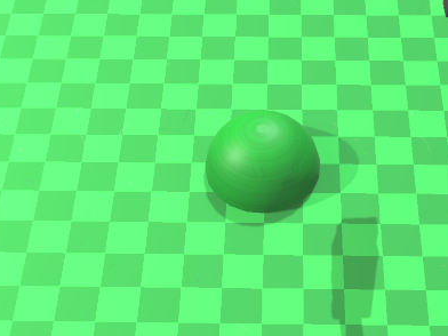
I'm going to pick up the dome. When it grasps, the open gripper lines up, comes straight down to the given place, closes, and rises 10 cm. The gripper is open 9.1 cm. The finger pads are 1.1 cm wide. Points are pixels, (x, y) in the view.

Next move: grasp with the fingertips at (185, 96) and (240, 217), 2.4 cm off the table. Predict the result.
The fingers miss it, and close on air.
